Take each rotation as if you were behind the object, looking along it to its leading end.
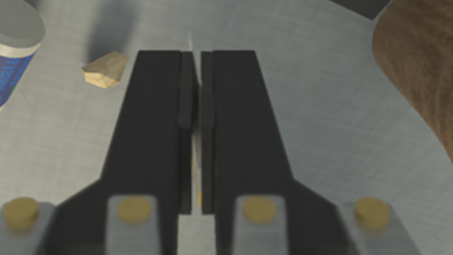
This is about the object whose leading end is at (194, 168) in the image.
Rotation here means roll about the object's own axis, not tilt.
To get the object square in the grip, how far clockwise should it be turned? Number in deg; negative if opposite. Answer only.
5
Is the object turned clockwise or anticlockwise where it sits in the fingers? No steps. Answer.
anticlockwise
